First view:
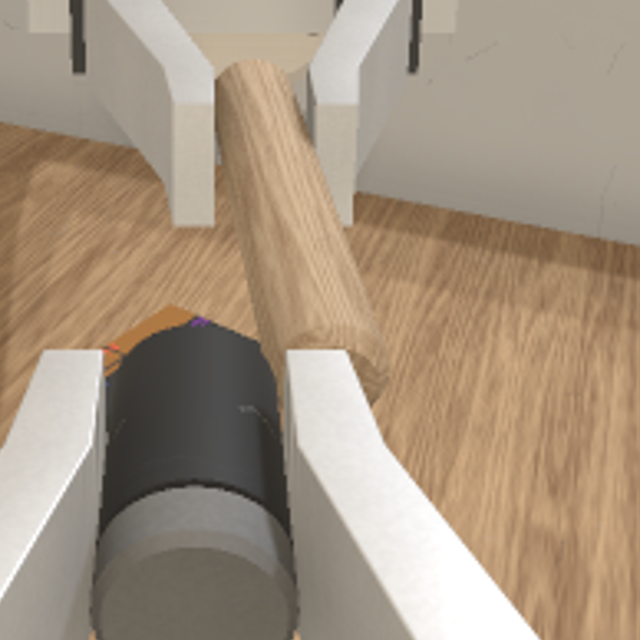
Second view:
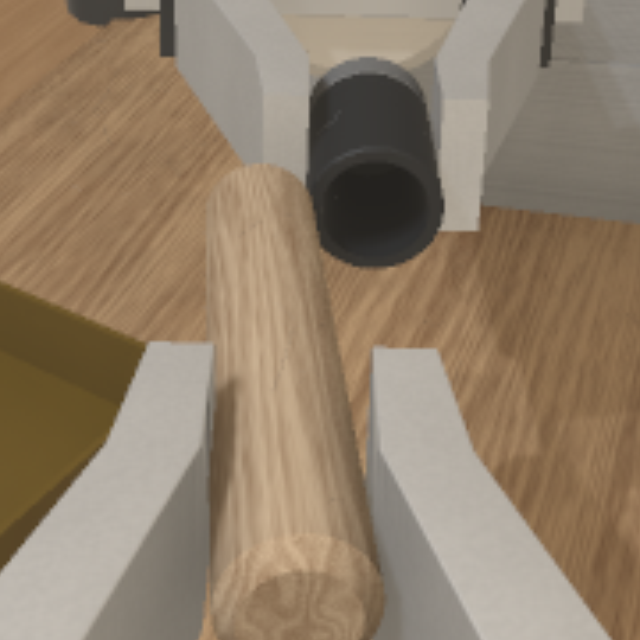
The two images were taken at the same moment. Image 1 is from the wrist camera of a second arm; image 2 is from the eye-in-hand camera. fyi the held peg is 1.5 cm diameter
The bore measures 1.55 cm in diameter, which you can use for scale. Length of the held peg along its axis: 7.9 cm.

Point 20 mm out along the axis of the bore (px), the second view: x=381, y=288
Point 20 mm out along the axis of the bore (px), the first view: x=194, y=299
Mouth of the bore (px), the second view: x=375, y=210
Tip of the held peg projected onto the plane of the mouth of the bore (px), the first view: x=333, y=389
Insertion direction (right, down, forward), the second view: [0.00, -0.35, 0.94]

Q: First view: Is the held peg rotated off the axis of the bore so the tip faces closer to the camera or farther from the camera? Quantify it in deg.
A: Farther, 4°

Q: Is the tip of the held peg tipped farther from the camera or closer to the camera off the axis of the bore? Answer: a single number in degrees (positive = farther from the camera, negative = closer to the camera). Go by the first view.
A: 4
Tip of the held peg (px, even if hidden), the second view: x=258, y=206
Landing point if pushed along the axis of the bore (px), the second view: x=258, y=204
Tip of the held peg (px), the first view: x=332, y=385

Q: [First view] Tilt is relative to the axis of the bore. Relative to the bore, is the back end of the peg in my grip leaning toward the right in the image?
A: No

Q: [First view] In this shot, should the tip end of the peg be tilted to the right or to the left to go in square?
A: It should be tilted to the left.
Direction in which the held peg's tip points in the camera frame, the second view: [-0.09, -0.29, 0.95]
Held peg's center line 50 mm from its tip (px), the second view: x=279, y=419
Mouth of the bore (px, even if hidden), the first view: x=194, y=393

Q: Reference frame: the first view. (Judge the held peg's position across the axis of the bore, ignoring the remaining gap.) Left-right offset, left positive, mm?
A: -17 mm

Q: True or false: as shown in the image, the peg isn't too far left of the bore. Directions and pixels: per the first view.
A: True
